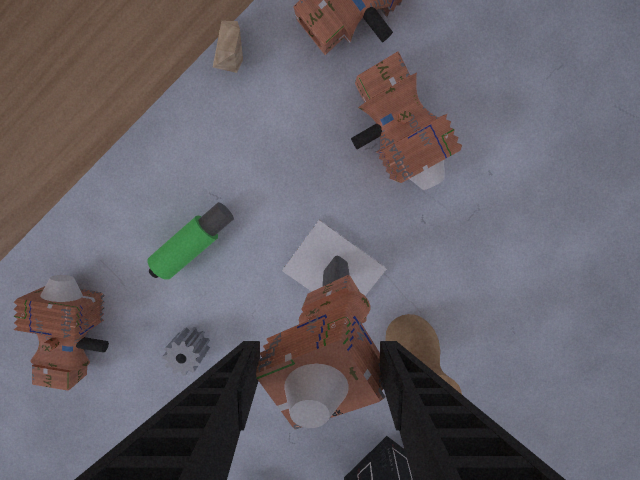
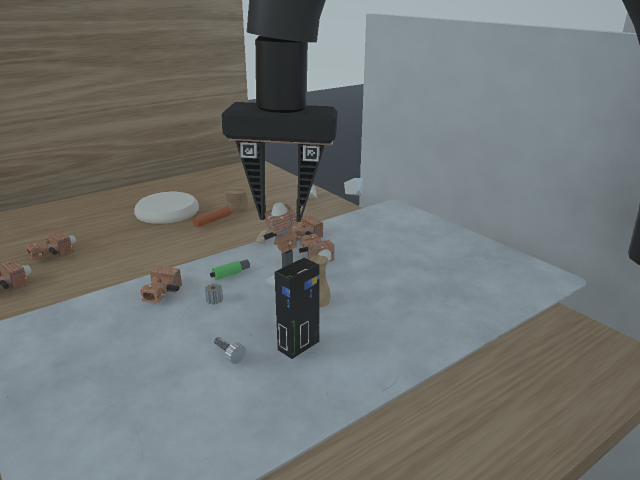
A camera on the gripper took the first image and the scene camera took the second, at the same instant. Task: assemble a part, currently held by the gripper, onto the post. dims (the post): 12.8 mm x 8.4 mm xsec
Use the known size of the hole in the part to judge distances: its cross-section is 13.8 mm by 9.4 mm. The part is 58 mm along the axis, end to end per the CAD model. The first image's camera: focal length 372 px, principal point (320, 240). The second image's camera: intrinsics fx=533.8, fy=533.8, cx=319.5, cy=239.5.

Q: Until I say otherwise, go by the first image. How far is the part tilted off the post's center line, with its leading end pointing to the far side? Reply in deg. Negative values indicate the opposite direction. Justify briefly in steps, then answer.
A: Leading end at (337, 299)
50 mm back along its center line: (314, 391)
If it were straight, that would be at (339, 369)
The difference has a component of 24.2 px to the far side
At about 3.34 px/mm, that's 24.2 / 3.34 = 7.2 mm
Its rear end leans asin(7.2 / 50) = 8° that way, so its leading end points to the near side
Answer: -8
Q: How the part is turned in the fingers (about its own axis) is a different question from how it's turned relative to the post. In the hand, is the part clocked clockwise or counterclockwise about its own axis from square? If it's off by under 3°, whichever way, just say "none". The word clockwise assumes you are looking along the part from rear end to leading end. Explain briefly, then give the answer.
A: Across its leading end, its midline runs from (316, 309) to (359, 290)
Square in the fingers, that would run from (312, 297) to (362, 301)
So it's rolled about 31° counterclockwise
Answer: counterclockwise
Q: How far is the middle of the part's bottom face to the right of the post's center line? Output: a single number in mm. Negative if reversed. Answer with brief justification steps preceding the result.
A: Leading end at (337, 299), post at (336, 295)
Gap along the axis ≈ 5.0 mm
Pushed straight on, it lands at (337, 295)
Its miss has a component of 0.4 px right
Scale that way ≈ 2.45 px/mm
Offset = 0.4 / 2.45 = 0.2 mm
Answer: 0.2
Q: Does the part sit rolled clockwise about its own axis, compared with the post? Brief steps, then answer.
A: Across its leading end, its midline runs from (316, 309) to (359, 290)
Matched to the post, that would run from (322, 316) to (352, 282)
So it's rolled about 24° clockwise
Answer: yes
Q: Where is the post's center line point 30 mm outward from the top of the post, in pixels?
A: (337, 328)
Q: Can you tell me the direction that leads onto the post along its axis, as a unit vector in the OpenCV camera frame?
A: [0.03, -0.21, 0.98]
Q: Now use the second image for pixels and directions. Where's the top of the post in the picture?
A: (287, 251)
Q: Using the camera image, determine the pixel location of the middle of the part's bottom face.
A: (287, 247)
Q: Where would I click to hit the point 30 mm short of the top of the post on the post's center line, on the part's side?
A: (286, 227)
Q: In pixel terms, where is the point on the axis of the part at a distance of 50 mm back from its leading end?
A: (279, 210)
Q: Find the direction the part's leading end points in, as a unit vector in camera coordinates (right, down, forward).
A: [0.14, 0.82, 0.56]
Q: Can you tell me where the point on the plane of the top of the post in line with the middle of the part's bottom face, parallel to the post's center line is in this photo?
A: (287, 250)
